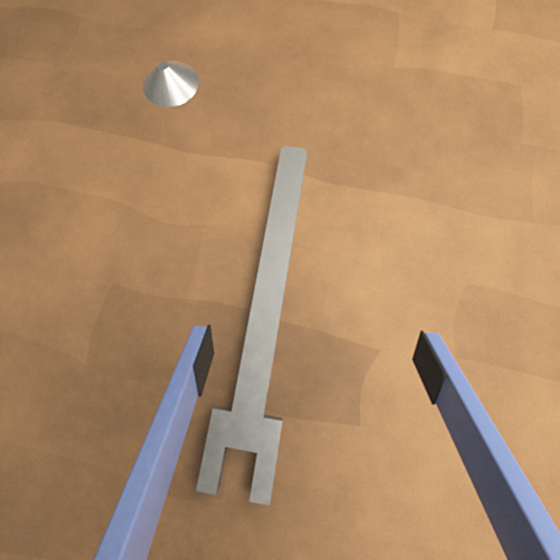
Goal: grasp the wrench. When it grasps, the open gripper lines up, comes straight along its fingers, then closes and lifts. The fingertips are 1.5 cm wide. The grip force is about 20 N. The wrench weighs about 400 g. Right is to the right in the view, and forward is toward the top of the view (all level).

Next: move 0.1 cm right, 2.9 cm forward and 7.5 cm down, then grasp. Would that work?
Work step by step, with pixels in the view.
Open fingertips: [243, 300] and [365, 303]
Their height above the table: 0.9 cm
Way in: clear.
The fingers overlap it by 1.0 cm from their tips.
Width at the pads: 1.9 cm
Once gripped, the pads press on it about 5° from head-on.
Weight: about 400 g
Center of mass: [265, 316]
The pads can hold that.
Answer: Yes

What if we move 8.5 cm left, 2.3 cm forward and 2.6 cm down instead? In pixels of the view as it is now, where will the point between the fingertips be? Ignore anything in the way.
[132, 297]

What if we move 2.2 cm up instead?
[319, 337]

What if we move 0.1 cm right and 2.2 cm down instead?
[311, 345]

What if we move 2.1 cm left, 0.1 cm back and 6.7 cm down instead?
[268, 349]
